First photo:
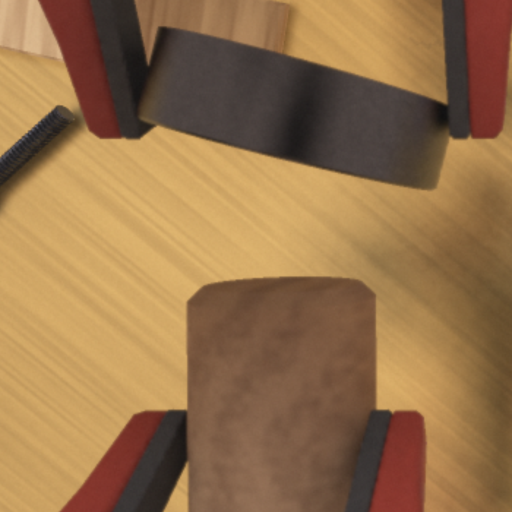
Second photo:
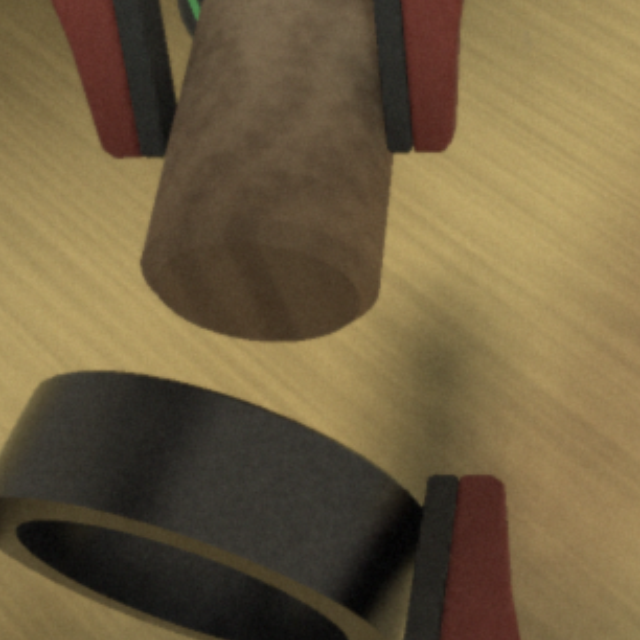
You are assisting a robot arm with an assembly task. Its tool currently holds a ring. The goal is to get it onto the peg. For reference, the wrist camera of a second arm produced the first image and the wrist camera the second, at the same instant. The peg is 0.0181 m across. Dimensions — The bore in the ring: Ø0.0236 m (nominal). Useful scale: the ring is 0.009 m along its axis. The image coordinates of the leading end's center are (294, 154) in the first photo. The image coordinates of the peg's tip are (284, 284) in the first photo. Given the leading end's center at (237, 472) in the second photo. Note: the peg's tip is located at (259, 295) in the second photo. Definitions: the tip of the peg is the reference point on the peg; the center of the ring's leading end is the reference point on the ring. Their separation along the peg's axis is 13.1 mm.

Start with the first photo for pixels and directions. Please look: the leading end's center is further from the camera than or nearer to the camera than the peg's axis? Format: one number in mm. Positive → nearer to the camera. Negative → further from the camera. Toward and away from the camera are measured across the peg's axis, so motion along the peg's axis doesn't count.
-2.4
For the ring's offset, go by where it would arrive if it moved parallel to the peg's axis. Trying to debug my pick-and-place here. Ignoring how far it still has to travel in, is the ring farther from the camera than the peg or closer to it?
Farther
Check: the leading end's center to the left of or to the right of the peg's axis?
Right
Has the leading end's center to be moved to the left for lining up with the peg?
Yes
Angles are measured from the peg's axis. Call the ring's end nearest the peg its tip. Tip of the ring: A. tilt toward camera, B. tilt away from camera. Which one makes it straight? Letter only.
A
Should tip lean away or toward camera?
toward
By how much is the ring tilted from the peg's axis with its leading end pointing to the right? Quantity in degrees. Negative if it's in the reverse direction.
-14
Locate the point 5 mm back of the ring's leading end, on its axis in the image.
(305, 107)
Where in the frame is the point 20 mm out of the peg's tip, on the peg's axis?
(283, 84)
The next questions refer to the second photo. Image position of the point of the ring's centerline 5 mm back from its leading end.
(208, 539)
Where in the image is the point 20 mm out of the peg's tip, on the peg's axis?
(215, 557)
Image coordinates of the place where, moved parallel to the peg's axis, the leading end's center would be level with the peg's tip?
(263, 312)
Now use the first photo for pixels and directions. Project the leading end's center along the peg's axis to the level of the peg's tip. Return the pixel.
(294, 281)
